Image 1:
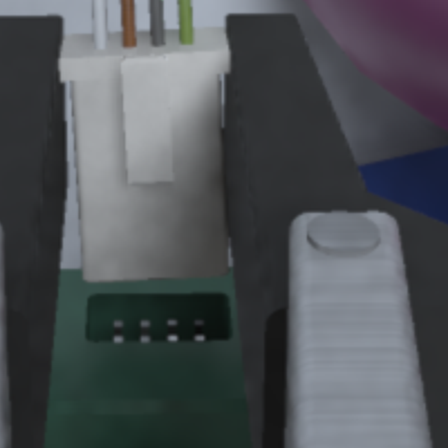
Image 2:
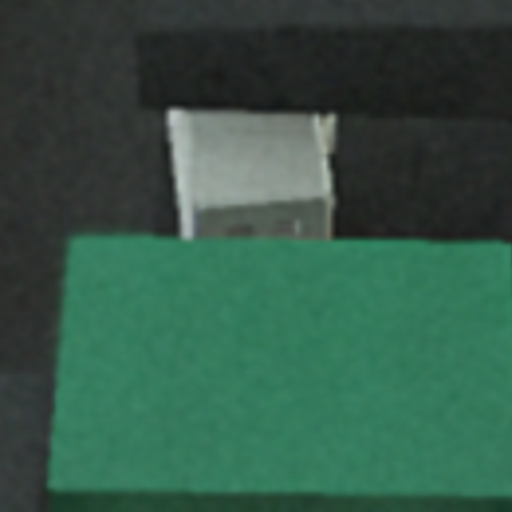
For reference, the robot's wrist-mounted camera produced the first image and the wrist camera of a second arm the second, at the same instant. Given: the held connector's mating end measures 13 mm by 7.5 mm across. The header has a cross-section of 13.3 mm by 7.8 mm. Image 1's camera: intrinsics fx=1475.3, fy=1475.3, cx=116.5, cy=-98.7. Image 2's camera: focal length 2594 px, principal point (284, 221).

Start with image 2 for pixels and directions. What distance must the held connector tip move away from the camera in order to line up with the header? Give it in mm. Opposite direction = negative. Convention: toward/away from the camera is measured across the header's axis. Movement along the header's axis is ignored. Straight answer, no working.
0.1
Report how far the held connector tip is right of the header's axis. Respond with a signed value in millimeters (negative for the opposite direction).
0.4
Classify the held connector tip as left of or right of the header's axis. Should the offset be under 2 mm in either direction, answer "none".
none
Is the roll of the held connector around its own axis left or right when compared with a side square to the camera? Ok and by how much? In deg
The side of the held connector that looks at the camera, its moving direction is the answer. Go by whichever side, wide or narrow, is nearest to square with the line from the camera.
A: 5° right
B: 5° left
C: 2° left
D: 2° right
A
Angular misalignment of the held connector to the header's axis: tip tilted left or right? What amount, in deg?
8° right
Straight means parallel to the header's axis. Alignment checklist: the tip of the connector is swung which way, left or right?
right
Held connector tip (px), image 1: (156, 263)
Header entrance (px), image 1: (158, 316)
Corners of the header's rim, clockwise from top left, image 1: (87, 293), (228, 292), (233, 340), (84, 342)
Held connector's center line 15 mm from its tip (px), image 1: (147, 103)
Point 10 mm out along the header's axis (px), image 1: (157, 219)
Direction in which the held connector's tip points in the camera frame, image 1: [0.06, 0.98, 0.17]
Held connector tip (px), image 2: (262, 272)
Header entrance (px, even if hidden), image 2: (253, 357)
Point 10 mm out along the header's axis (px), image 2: (257, 215)
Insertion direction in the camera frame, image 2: [-0.01, 0.76, -0.65]
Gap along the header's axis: 5.8 mm
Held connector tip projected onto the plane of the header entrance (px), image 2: (260, 356)
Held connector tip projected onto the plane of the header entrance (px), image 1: (157, 319)
